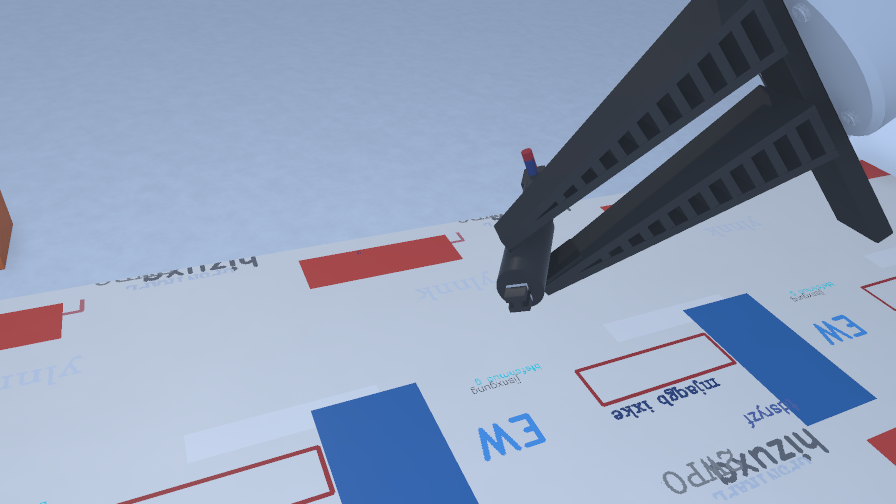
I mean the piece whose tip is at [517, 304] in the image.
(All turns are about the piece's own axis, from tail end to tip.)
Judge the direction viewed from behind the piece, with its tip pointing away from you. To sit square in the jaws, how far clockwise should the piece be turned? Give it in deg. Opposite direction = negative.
18
